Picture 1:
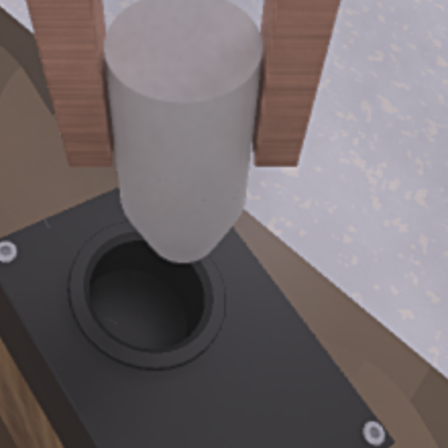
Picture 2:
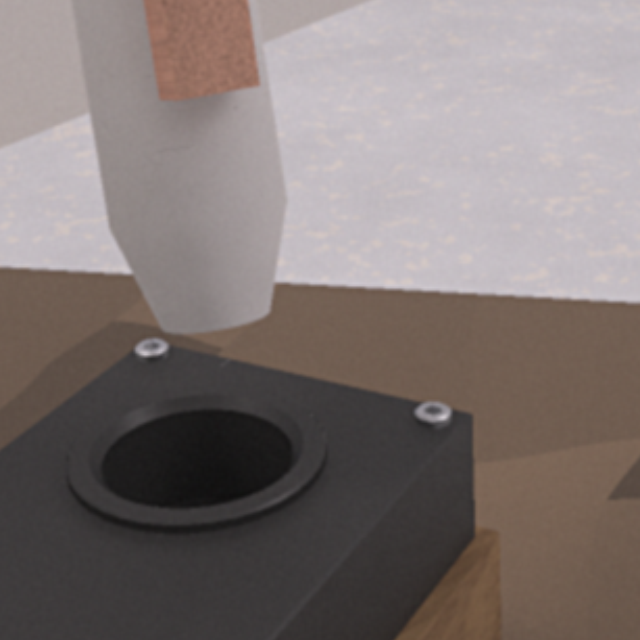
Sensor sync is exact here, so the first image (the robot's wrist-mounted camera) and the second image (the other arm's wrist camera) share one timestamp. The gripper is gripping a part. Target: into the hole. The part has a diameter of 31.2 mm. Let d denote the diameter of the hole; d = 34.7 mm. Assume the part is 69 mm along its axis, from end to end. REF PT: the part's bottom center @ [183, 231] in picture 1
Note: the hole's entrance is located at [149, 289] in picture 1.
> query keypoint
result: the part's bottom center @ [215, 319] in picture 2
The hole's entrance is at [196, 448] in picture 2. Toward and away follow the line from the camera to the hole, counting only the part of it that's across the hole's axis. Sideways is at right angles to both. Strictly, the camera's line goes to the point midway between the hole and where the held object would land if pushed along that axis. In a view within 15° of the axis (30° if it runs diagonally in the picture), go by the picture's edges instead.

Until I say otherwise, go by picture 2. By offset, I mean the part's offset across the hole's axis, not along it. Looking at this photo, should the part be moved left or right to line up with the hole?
It should be moved left.
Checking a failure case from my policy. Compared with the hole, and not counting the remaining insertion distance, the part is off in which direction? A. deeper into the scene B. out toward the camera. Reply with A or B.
B
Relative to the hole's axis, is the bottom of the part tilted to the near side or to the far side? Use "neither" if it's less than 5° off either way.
near side
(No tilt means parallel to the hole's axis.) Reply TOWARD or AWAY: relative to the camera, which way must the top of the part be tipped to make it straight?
TOWARD
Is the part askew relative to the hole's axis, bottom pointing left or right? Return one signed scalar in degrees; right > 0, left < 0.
4
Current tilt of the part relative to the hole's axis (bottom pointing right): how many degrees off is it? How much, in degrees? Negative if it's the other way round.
4
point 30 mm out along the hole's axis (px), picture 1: [177, 237]
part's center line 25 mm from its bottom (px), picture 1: [183, 176]
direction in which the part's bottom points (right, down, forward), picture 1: [0.00, 0.61, 0.79]
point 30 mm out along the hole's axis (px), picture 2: [182, 297]
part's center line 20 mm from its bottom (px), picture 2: [197, 206]
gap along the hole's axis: 26 mm
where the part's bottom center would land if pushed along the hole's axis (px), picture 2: [226, 448]
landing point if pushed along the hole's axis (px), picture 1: [159, 275]
